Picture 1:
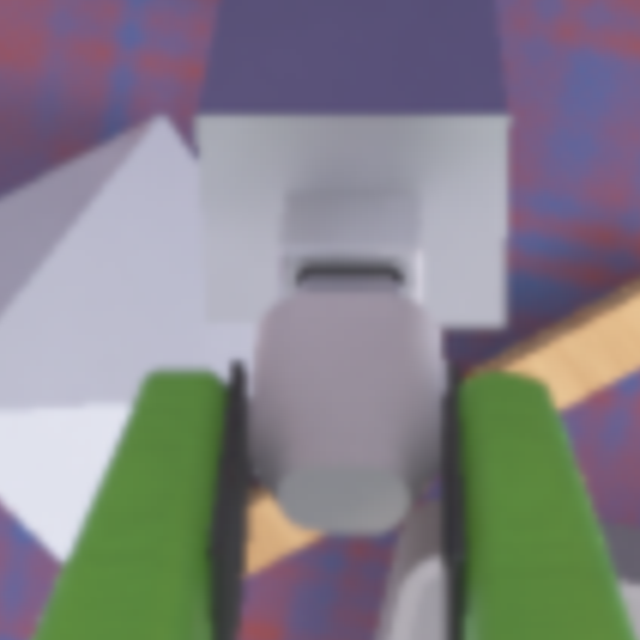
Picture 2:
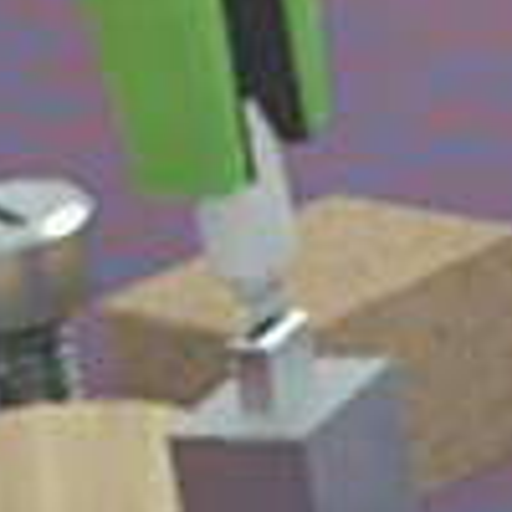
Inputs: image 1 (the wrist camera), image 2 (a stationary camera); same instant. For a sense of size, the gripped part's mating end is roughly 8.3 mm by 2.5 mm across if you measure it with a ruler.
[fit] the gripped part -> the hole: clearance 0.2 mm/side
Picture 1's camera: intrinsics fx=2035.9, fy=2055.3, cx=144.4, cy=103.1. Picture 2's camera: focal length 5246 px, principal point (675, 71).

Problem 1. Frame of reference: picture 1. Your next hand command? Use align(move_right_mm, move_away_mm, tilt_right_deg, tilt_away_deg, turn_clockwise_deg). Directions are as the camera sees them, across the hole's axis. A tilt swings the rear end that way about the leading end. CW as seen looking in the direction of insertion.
align(0.0, 0.0, 0, 0, 0)
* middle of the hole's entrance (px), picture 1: (350, 280)
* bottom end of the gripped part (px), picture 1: (349, 290)
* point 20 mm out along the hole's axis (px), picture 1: (344, 424)
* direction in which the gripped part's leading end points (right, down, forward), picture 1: [0.11, -0.43, 0.90]
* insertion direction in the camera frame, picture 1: [0.11, -0.43, 0.90]
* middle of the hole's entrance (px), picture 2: (265, 326)
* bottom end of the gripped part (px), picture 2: (264, 316)
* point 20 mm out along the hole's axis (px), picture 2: (237, 177)
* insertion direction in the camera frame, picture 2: [0.16, 0.94, 0.30]
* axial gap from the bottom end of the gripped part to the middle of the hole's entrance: 1.4 mm
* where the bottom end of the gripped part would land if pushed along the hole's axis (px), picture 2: (266, 326)
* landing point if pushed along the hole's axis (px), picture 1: (350, 280)

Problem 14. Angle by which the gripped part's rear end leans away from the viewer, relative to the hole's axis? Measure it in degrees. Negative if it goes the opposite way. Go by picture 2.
0
